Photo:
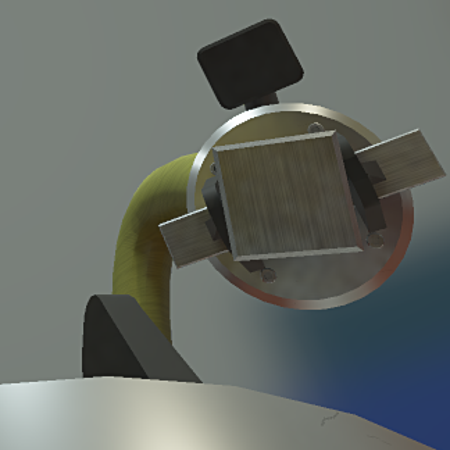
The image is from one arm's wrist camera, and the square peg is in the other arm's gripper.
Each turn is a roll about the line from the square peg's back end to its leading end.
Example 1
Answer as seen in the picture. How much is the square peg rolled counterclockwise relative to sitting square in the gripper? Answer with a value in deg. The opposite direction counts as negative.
-14.3
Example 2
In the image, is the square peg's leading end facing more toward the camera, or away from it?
Toward
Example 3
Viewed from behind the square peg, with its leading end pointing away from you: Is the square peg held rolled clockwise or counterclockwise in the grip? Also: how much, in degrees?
14.3° counterclockwise
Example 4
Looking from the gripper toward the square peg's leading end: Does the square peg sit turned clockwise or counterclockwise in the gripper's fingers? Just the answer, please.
Counterclockwise
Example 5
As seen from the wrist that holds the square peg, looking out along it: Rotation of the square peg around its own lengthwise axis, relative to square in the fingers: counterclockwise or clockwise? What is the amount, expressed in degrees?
14.3° counterclockwise
